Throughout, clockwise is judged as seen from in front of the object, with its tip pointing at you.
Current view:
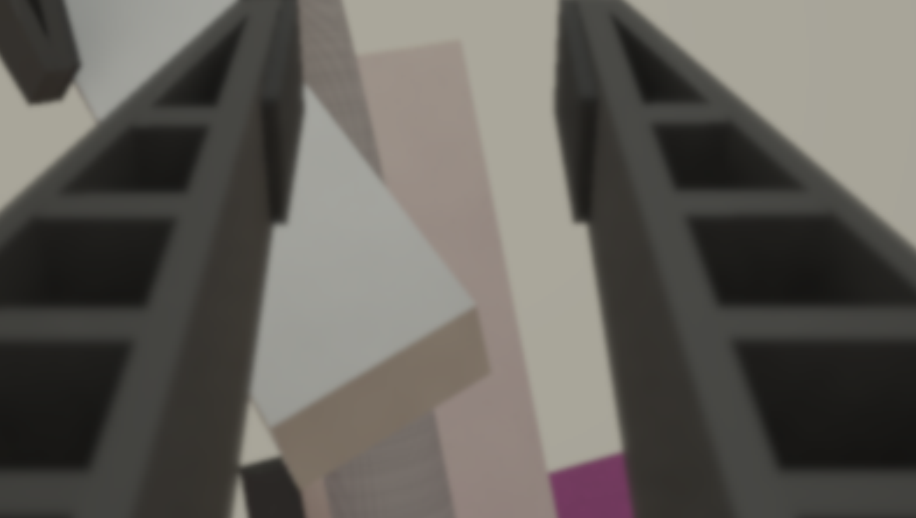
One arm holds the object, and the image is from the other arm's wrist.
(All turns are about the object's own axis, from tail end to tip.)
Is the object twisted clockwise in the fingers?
No
